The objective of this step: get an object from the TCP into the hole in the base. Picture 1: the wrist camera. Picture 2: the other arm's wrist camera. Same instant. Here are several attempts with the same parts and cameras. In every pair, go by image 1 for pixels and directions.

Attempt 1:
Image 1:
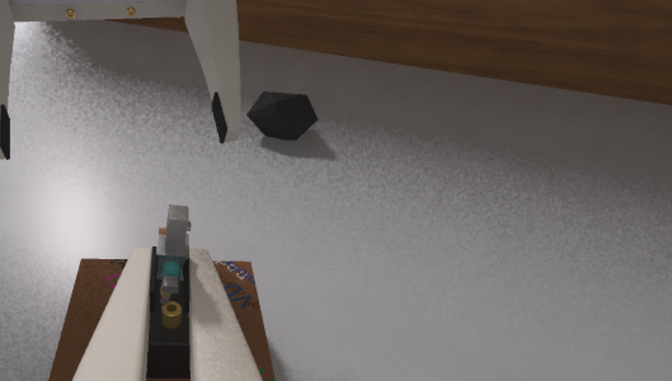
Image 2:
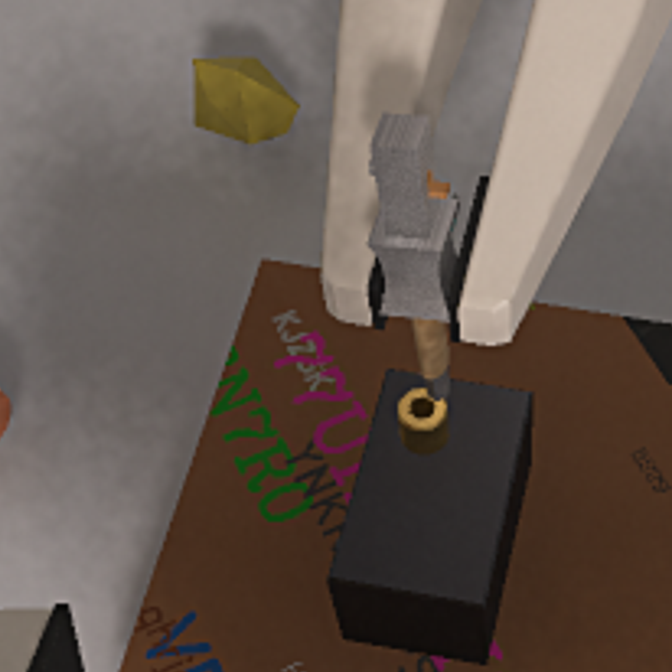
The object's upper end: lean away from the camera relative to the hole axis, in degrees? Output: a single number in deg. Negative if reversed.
-8
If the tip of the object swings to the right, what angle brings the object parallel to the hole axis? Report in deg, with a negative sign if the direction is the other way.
5
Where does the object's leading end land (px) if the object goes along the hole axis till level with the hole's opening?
(164, 308)

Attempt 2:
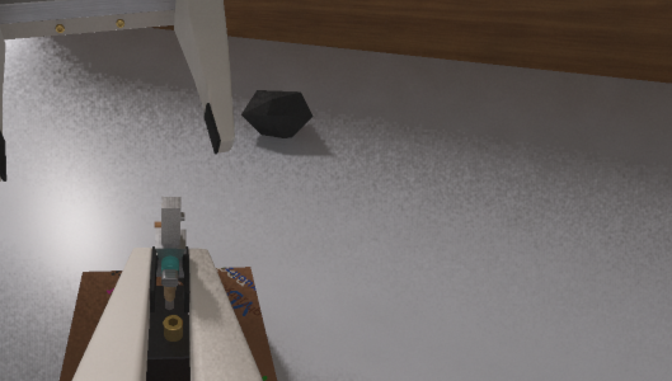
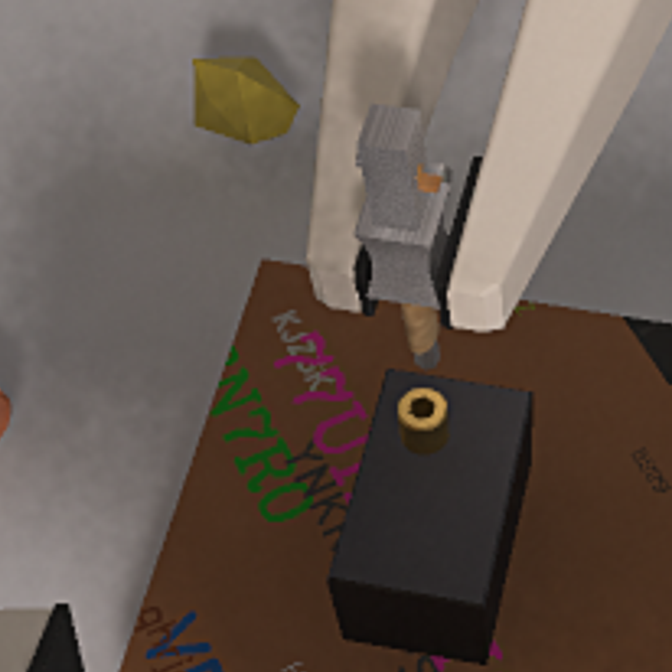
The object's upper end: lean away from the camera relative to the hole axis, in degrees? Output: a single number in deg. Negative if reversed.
1
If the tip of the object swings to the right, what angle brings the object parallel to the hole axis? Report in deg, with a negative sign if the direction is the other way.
2
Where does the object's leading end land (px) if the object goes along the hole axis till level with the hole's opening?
(170, 325)

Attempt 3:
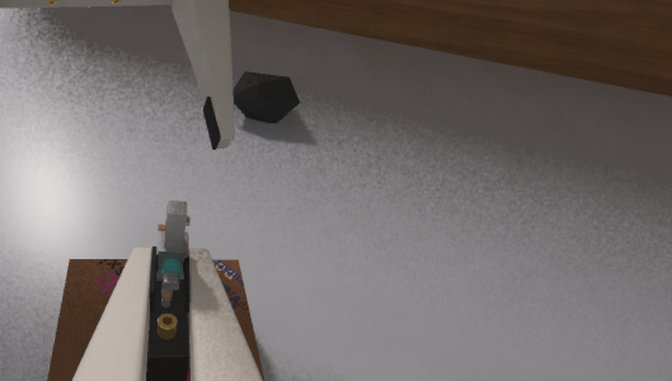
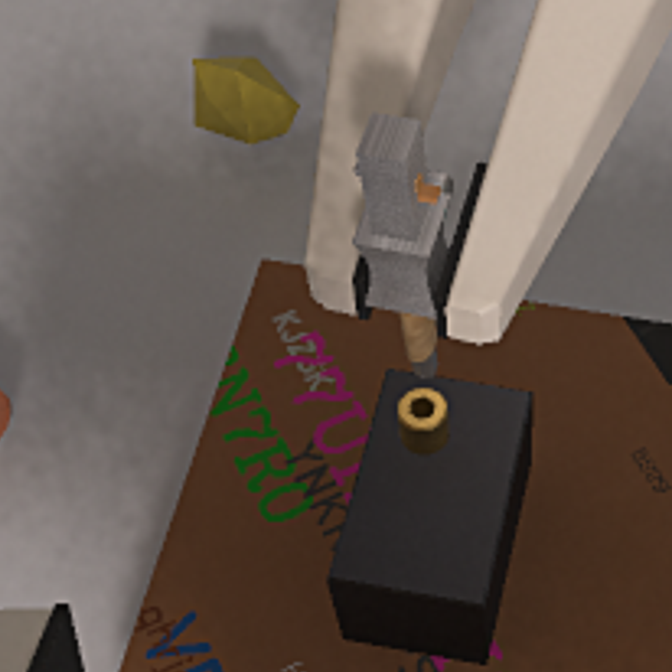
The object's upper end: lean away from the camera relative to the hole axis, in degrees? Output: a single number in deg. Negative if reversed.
1
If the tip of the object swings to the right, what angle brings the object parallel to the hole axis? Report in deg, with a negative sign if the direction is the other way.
2
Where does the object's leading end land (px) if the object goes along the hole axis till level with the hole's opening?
(164, 320)

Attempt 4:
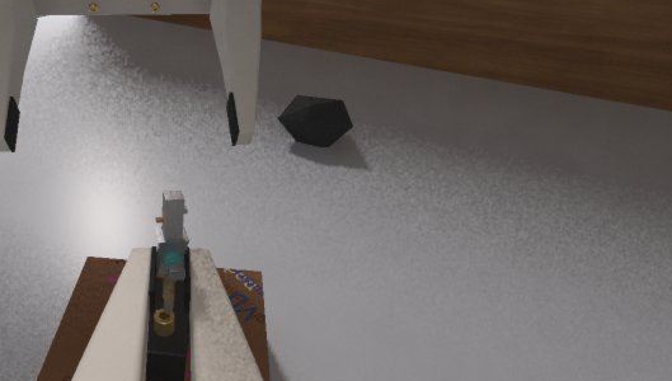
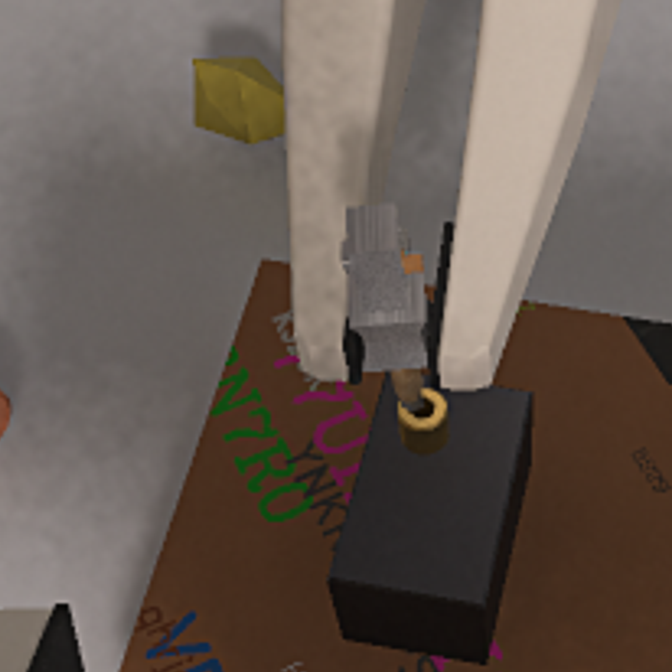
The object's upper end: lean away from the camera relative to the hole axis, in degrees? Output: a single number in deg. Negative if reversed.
7
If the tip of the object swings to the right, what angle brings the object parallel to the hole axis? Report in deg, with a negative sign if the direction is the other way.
1
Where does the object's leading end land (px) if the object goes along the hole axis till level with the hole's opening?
(168, 314)

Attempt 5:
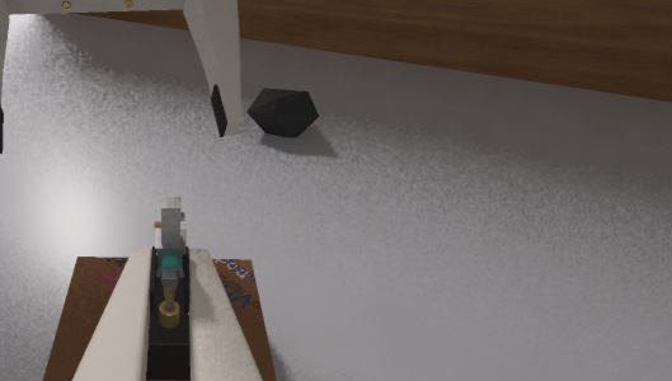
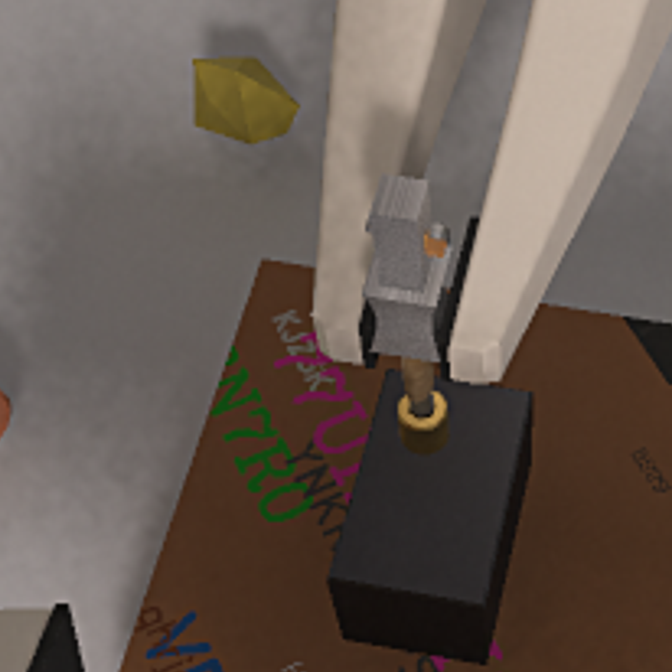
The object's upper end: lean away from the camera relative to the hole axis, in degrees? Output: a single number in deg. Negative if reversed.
0
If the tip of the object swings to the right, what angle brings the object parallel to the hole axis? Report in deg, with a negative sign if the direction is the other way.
0
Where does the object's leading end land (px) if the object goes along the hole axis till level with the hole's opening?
(169, 306)

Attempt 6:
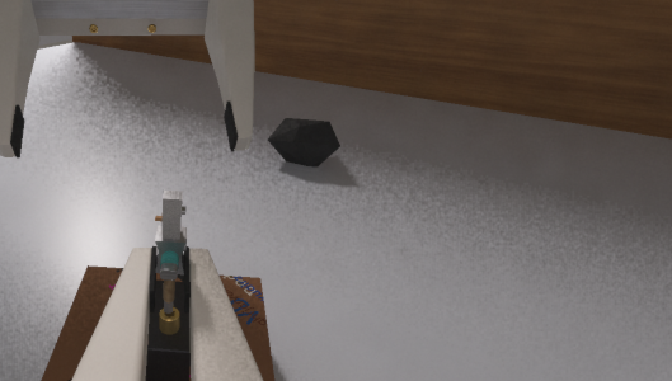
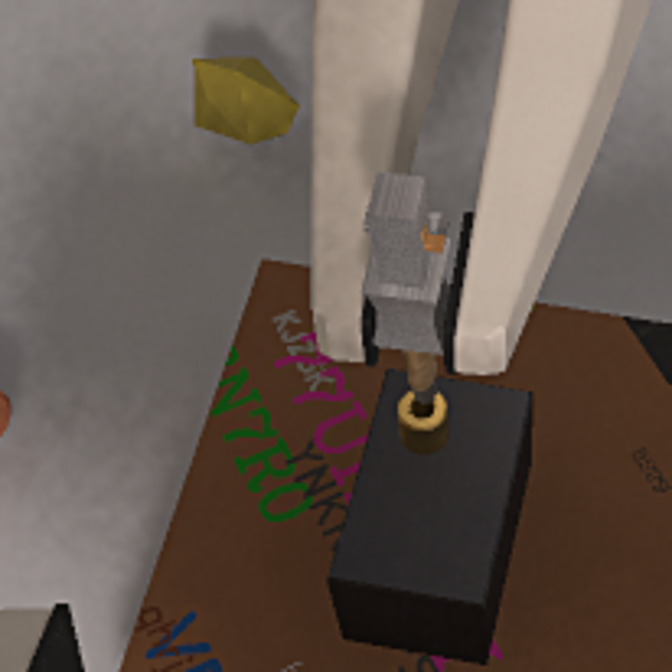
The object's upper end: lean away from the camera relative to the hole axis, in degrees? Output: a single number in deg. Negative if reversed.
3
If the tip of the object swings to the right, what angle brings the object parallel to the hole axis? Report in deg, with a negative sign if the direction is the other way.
1
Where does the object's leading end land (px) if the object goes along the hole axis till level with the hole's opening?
(168, 315)
